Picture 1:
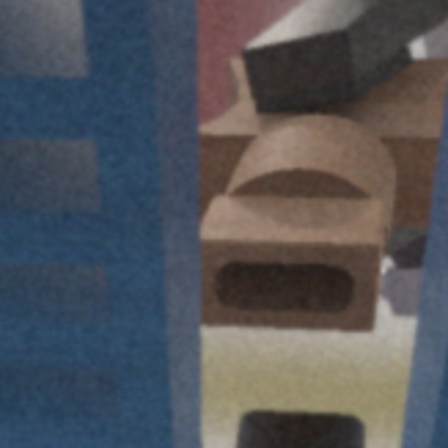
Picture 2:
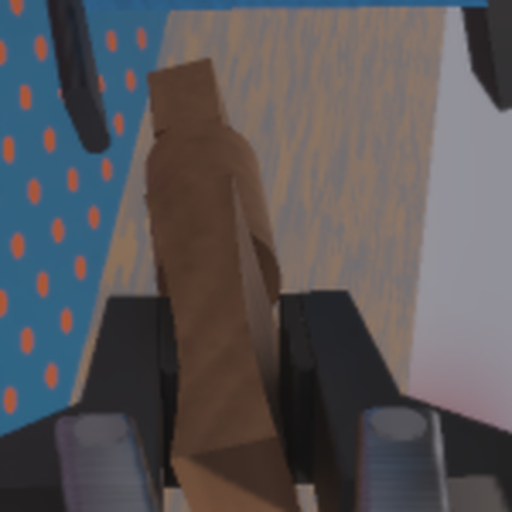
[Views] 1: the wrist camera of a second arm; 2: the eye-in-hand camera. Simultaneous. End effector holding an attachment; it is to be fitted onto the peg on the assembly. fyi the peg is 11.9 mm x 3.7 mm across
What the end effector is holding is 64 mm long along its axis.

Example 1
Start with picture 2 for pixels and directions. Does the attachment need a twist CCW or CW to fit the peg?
It needs a 2° twist CCW.
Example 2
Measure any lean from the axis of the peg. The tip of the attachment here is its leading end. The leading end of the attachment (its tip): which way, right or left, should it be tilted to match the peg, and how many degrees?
Left, 4°
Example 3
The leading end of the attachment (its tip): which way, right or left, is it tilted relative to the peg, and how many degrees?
Right, 4°
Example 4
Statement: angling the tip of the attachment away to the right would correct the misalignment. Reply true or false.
false
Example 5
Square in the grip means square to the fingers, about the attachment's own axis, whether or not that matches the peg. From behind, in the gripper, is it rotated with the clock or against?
against
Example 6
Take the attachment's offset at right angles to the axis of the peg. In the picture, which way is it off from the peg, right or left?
right
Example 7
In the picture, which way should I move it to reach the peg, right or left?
left
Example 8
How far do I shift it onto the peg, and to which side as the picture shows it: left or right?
13.1 mm to the left
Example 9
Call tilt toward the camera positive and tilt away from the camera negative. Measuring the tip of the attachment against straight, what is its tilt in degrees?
-4°
